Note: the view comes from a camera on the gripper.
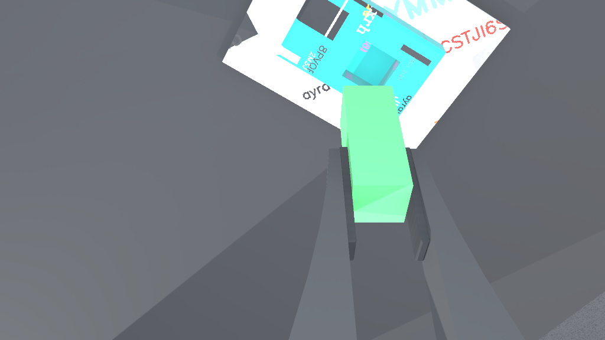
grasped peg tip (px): [365, 104]
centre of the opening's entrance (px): [370, 68]
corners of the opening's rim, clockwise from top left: [364, 39], [400, 62], [376, 96], [341, 75]
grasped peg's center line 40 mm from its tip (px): [377, 191]
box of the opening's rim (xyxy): [341, 39, 400, 96]
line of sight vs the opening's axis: 18 degrees
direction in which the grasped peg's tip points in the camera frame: [0.00, -0.72, 0.69]
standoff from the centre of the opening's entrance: 30.5 mm
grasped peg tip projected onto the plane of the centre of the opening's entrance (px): [365, 76]
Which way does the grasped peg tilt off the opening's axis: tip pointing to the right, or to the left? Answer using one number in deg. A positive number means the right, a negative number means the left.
-5
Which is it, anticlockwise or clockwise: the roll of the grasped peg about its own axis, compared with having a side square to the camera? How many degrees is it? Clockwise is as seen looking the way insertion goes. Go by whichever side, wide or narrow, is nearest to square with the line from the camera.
clockwise, 12 degrees
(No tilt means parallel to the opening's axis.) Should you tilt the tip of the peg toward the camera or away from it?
away
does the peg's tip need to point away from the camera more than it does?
yes
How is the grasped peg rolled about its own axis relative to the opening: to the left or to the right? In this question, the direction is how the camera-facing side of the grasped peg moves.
left
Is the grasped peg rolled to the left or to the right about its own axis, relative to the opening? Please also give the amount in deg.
left, 28 degrees
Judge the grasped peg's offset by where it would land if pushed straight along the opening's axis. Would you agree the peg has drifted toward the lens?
No
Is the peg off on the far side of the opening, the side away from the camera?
Yes
